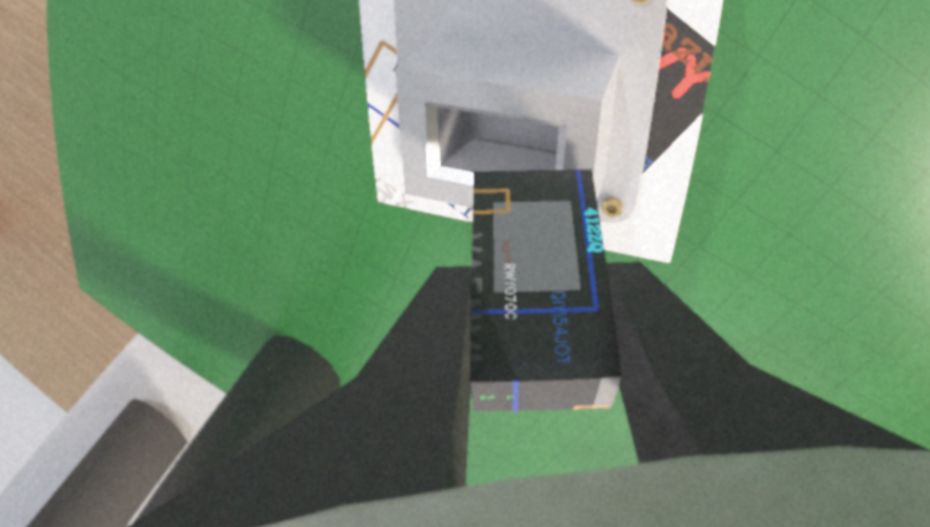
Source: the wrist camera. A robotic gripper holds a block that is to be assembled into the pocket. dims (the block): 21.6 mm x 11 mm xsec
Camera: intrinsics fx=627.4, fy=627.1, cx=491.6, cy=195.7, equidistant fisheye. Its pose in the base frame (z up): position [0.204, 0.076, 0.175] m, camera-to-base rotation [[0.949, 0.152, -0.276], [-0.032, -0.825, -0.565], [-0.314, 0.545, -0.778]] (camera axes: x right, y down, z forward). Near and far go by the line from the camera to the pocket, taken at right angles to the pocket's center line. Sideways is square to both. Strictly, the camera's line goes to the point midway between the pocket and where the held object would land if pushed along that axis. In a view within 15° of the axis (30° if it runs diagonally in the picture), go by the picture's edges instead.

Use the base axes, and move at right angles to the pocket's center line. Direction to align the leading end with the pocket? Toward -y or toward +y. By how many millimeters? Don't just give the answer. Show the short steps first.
Move to the right ≈ -10.2 mm, along [0.90, -0.43, 0.00]
Move further from the camera ≈ 0.7 mm, along [-0.43, -0.90, 0.00]
y: -10.2 × -0.43 + 0.7 × -0.9 = 3.8 mm
=> 3.8 mm +y
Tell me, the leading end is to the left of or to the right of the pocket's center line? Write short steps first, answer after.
Leading end at (532,190), pocket at (493,151)
Gap along the axis ≈ 5.5 mm
Pushed straight in, it lands at (539,174)
Its miss has a component of 52.1 px to the right
Scale that way ≈ 5.13 px/mm
Offset = 52.1 / 5.13 = 10.2 mm
=> right
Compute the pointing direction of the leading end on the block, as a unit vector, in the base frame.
[-0.30, 0.23, -0.92]
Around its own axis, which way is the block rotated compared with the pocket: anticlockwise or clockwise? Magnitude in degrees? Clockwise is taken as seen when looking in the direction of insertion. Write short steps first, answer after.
Across its leading end, its midline runs from (474,191) to (589,189)
Matched to the pocket, that would run from (474,191) to (589,189)
So it's rolled about 0°
=> 0°
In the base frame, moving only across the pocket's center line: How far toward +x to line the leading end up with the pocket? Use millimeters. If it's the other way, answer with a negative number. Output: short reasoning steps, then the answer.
Move to the right ≈ -10.2 mm, along [0.90, -0.43, 0.00]
Move further from the camera ≈ 0.7 mm, along [-0.43, -0.90, 0.00]
x: -10.2 × 0.9 + 0.7 × -0.43 = -9.5 mm
=> -9.5
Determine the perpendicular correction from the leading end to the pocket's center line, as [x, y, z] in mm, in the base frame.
[-9.5, 3.7, 0.0]
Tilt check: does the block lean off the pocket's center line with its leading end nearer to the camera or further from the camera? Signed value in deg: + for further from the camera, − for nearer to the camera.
-5
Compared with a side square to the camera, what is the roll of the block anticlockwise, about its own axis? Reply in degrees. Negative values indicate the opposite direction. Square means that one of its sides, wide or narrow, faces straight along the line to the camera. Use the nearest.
-4
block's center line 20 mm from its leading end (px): (537,277)
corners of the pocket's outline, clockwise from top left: (433,110), (556,130), (552,193), (436,170)
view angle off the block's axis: 47°
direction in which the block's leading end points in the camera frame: [-0.01, -0.74, 0.67]
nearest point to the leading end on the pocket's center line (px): (483,166)
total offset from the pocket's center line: 10.2 mm
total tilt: 22°
